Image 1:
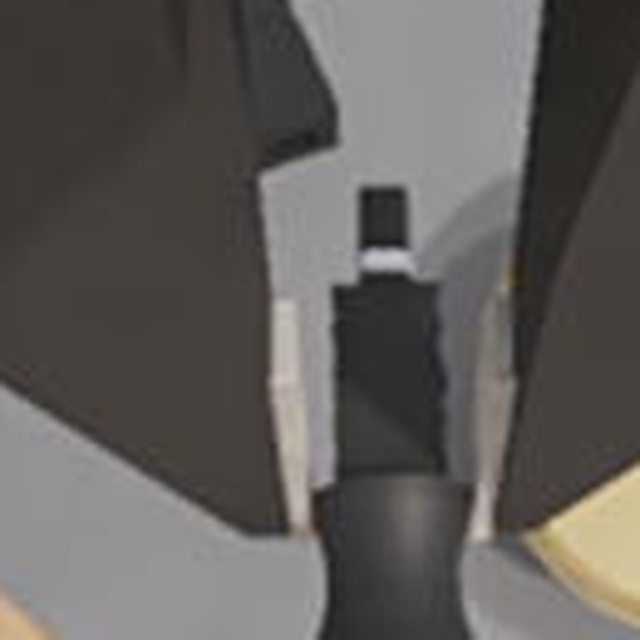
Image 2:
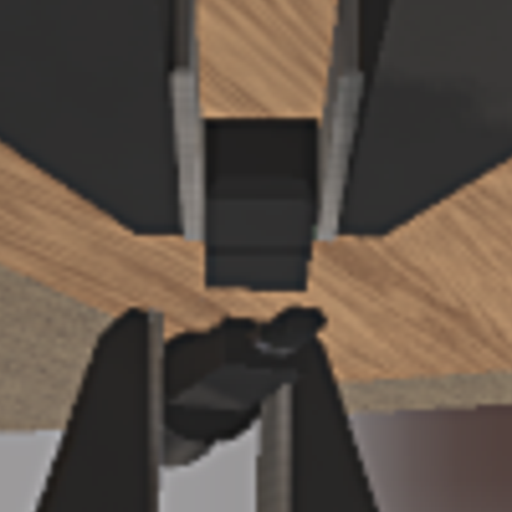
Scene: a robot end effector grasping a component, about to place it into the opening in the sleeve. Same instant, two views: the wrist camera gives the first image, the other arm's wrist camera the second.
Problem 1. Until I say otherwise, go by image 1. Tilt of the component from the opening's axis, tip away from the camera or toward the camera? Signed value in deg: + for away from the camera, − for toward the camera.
+5
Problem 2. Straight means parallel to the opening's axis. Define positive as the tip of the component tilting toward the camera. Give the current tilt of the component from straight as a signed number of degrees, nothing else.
-5
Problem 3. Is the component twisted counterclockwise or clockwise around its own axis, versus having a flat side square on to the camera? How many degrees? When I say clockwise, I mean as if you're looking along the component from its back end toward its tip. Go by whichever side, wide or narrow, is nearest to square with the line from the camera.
Can't tell exactly from this view: somewhere between 15 deg clockwise and 28 deg counterclockwise. I'd look again from closer, or from another side.
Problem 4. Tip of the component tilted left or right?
Right
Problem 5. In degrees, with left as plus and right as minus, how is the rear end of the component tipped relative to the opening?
+20°
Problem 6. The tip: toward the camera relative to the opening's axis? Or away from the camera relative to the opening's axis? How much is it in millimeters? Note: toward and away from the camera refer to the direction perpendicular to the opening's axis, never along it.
2 mm toward
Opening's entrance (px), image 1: [294, 145]
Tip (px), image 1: [382, 190]
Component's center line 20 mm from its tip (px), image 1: [389, 421]
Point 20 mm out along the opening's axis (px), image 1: [384, 347]
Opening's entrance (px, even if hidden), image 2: [256, 255]
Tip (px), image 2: [305, 317]
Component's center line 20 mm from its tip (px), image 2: [227, 371]
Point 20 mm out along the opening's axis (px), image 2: [253, 320]
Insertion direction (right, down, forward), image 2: [-0.01, -0.30, -0.95]
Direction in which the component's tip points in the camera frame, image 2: [0.34, -0.29, -0.90]
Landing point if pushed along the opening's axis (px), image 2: [309, 290]
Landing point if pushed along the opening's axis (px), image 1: [344, 109]
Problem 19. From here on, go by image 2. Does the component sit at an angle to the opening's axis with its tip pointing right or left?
Right
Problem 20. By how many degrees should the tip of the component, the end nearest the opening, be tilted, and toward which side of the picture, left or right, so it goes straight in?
20° to the left
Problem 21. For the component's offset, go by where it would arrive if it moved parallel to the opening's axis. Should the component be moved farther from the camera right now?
Yes
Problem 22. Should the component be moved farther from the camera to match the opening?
Yes
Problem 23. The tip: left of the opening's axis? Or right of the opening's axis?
Right
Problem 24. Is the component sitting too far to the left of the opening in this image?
No
